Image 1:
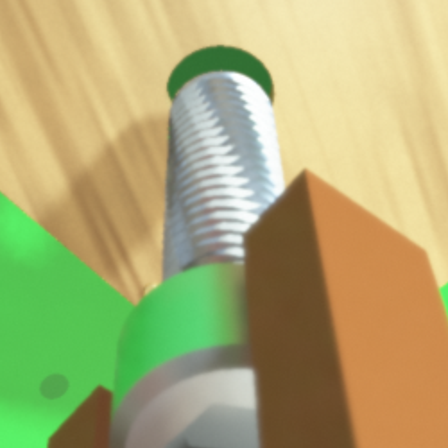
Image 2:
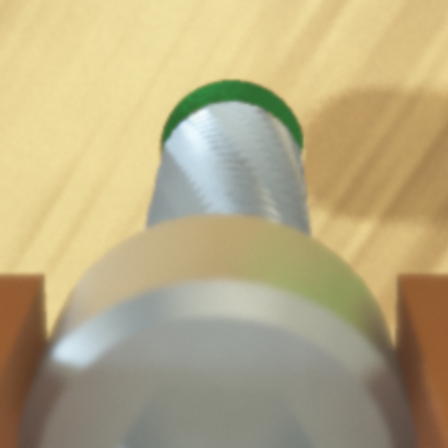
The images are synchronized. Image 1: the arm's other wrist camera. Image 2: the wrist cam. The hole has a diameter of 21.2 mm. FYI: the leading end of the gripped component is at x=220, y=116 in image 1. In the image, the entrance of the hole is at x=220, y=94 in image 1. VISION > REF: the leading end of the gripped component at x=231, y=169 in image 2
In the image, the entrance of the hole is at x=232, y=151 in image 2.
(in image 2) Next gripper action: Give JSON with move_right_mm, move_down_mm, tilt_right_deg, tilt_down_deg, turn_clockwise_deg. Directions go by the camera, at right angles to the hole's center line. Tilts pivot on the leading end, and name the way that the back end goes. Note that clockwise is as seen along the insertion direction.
{"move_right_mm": 0.0, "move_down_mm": -0.2, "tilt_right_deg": 0, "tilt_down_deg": 0, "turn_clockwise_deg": 0}
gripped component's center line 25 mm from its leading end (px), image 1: x=224, y=186
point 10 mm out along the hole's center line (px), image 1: x=221, y=119
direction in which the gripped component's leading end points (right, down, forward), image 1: [-0.01, -0.46, 0.89]
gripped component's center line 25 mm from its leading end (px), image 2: x=228, y=225
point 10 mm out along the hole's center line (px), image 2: x=231, y=169
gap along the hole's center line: 9.0 mm
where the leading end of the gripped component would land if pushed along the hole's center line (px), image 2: x=232, y=152
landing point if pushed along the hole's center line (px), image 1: x=219, y=94
